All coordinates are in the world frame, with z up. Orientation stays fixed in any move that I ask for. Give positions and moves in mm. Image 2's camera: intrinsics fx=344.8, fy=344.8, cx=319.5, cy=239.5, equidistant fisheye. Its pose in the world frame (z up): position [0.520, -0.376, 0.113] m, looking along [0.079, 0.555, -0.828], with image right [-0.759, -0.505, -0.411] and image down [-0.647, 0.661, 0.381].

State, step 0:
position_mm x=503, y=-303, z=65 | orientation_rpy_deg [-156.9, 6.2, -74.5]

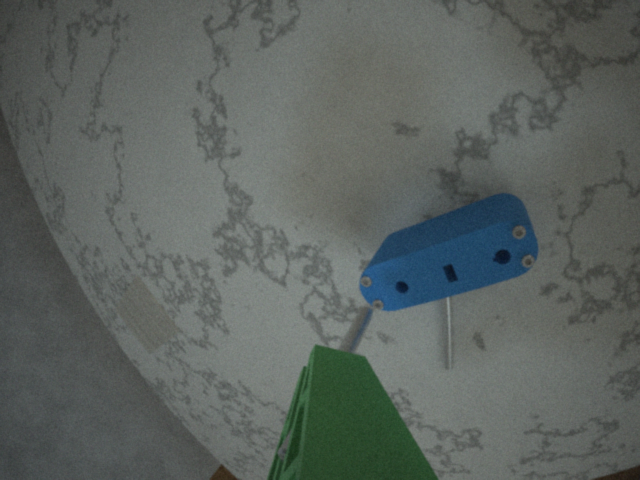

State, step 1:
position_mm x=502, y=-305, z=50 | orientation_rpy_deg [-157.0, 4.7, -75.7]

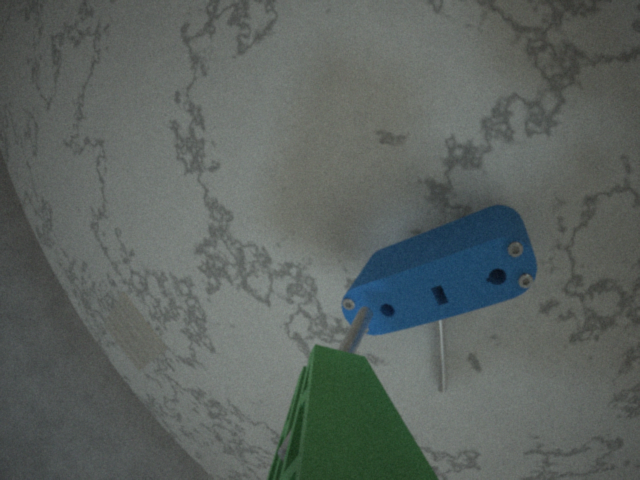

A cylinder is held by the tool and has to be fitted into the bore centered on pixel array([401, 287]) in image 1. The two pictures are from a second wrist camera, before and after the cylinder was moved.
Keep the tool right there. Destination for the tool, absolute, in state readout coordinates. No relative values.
x=502, y=-305, z=50
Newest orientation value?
[-157.0, 4.7, -75.7]
